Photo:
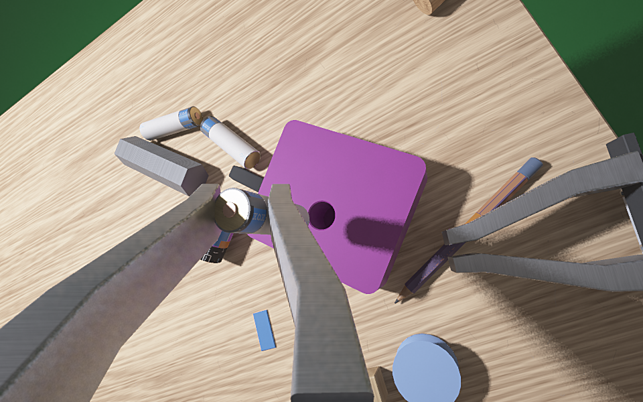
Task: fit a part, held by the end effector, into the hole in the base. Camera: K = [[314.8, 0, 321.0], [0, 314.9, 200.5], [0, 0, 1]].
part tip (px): (295, 220)
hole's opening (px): (321, 215)
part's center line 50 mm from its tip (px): (254, 213)
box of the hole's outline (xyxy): [308, 201, 335, 229]
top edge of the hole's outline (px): (324, 201)
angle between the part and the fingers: 41°
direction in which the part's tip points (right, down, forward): [0.35, 0.12, 0.93]
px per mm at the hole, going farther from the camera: 1.2
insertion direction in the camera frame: [0.34, 0.13, 0.93]
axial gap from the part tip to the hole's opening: 39 mm
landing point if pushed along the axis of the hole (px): (315, 223)
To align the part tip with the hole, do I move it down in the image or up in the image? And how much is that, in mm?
up, 7 mm
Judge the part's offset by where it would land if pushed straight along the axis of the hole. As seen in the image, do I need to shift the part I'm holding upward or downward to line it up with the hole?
upward
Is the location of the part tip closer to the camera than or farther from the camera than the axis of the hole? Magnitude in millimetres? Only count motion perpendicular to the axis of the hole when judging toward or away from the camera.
farther, 3 mm
